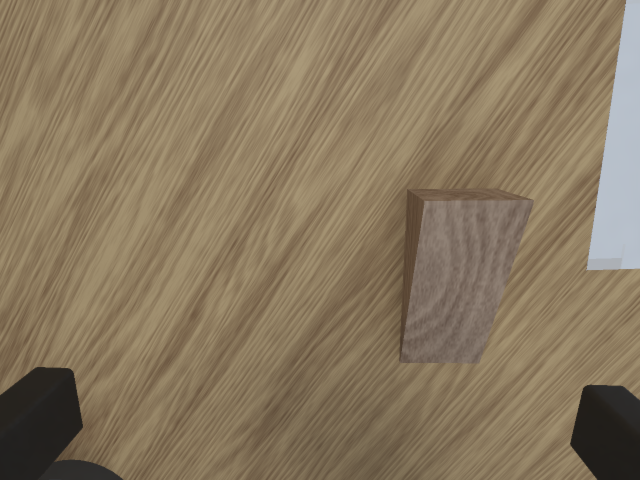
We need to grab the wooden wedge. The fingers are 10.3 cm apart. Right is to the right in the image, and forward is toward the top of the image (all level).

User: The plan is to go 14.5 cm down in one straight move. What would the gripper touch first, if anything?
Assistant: The wooden wedge
